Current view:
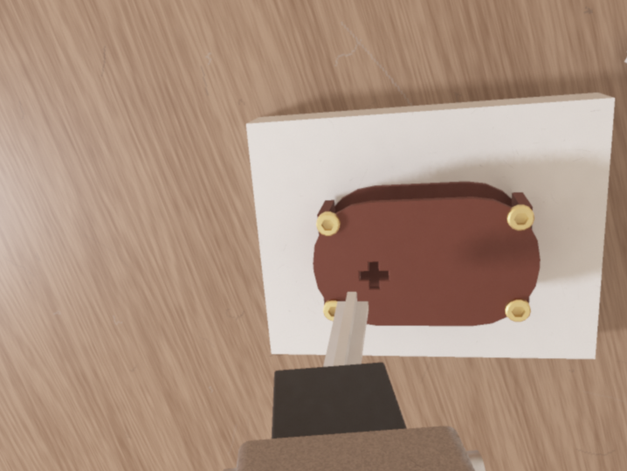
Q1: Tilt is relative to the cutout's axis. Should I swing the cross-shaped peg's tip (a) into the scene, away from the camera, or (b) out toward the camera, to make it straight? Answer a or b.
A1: a
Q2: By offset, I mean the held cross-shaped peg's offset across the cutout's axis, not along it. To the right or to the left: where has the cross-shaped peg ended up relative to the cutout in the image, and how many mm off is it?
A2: To the left, 4.0 mm
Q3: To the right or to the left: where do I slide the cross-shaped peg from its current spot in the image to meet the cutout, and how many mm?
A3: To the right, 4.0 mm
